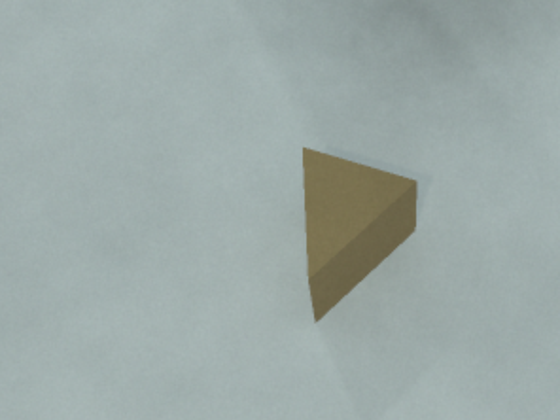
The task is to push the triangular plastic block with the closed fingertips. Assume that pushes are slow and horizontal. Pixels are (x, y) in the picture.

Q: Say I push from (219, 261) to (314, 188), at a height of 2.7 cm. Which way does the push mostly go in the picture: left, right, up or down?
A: right

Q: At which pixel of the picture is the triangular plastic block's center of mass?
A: (345, 226)

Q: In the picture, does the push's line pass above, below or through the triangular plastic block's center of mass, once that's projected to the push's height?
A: Above it

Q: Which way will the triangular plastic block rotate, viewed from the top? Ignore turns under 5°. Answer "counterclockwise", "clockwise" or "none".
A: clockwise
